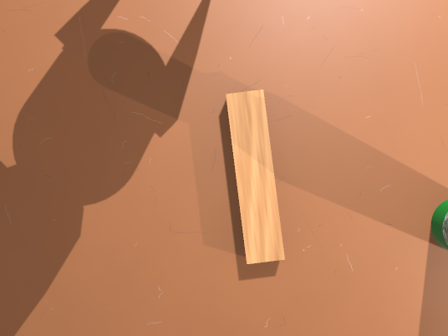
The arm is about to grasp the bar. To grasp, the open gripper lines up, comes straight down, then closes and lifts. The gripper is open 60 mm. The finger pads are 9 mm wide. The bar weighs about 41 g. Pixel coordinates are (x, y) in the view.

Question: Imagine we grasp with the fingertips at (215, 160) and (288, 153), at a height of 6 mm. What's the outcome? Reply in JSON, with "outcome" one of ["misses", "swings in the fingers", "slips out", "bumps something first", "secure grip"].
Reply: {"outcome": "secure grip"}
